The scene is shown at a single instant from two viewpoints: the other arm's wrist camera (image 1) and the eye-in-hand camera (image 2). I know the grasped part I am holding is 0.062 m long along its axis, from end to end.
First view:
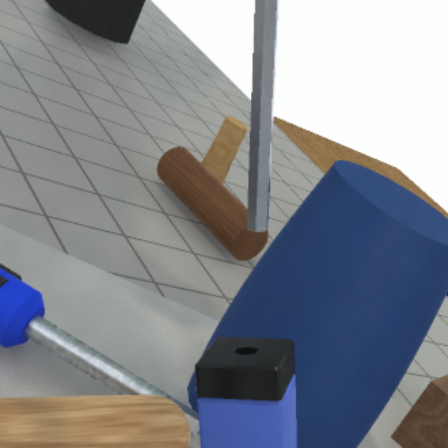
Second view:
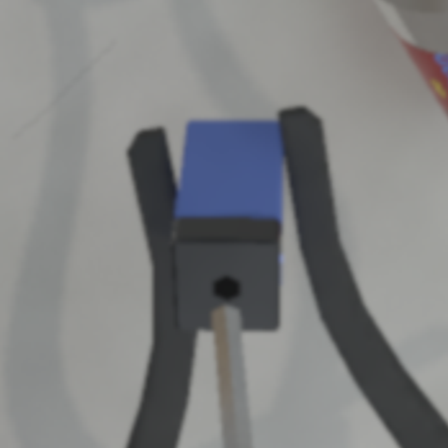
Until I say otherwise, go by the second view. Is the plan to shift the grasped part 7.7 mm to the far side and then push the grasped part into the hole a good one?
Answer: Not yet. Tilt the grasped part's tail end 6 degrees left and 5 degrees to the near side, pivoting on its tip. Roll it 2 degrees clockwise, as seen from its tail end. Then make that move, and guide it straight in.
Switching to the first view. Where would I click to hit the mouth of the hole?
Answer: (246, 350)
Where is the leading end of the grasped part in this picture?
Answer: (257, 229)
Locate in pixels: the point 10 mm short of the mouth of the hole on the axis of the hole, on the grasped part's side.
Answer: (243, 284)
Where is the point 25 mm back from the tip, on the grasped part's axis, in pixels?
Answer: (265, 44)
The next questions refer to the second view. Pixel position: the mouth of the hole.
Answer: (226, 288)
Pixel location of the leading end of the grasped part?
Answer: (225, 316)
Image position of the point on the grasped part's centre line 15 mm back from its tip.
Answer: (234, 415)
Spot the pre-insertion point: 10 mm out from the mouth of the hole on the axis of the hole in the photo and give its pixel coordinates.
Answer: (223, 339)
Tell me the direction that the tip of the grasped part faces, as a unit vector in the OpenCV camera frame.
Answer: [-0.07, -0.74, 0.67]
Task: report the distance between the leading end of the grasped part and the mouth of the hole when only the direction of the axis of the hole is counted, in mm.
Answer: 16.2 mm
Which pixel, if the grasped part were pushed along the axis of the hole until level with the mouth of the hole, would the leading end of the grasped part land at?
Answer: (231, 231)
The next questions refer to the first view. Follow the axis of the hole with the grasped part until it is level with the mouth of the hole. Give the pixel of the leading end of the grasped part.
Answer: (261, 334)
